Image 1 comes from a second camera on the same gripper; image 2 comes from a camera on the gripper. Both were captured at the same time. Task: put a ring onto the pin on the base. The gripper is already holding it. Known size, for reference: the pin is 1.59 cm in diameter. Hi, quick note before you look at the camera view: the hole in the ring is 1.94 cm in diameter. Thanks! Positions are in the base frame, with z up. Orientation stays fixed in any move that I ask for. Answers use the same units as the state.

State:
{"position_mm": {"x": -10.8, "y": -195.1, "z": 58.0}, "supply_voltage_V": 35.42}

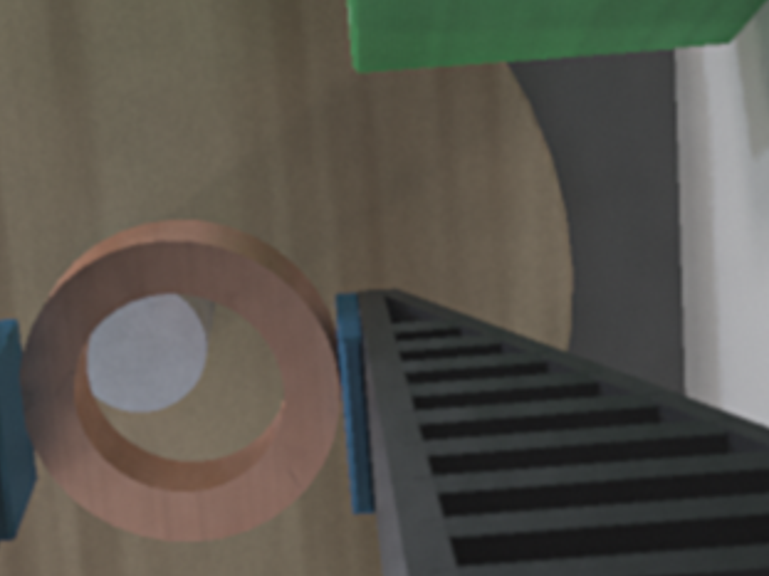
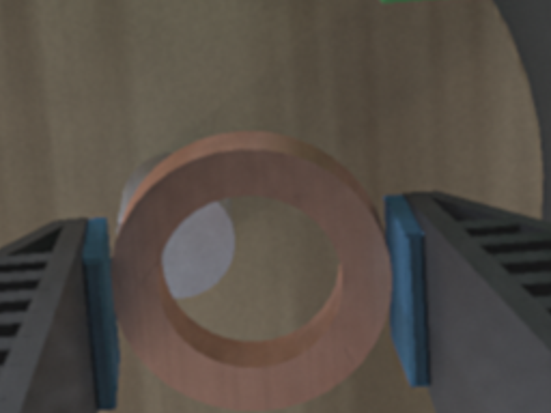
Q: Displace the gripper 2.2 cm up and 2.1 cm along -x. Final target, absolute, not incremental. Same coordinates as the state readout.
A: {"x": -31.8, "y": -195.1, "z": 80.0}
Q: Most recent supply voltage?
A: 35.42 V
